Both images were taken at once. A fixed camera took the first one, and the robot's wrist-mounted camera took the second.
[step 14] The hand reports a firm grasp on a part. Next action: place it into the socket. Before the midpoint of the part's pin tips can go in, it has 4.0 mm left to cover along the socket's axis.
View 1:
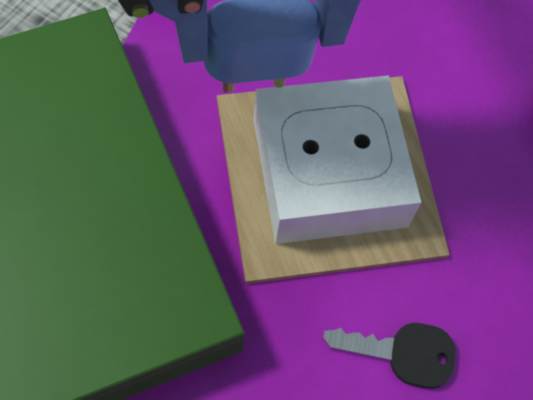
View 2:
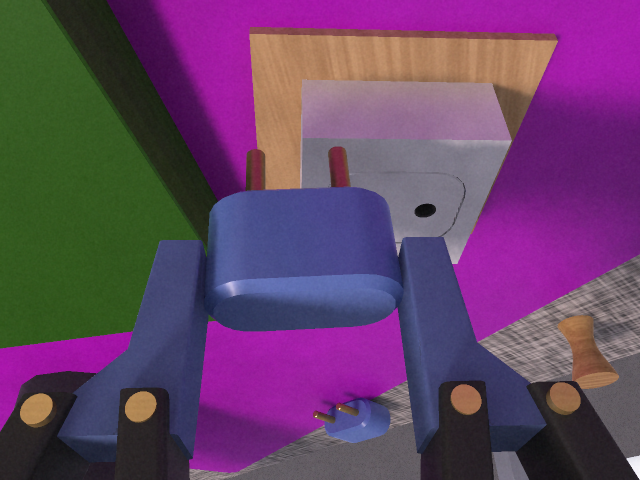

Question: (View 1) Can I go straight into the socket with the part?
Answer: No. Tilt the part's back end 3 deg left, pivoting on its leading end. Shift the part 33.4 mm right and 15.9 mm to the near side. Then slide it straight in.
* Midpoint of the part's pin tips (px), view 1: [253, 85]
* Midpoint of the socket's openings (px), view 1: [336, 144]
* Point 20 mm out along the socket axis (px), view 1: [344, 115]
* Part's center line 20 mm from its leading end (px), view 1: [258, 55]
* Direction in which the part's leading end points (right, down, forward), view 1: [-0.10, 0.40, 0.91]
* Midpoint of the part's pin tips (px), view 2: [296, 152]
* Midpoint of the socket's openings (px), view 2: [391, 210]
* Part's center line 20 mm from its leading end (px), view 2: [300, 221]
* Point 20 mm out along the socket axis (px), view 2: [400, 270]
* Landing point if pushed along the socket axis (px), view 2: [296, 141]
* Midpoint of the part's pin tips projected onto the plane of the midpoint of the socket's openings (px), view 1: [252, 91]
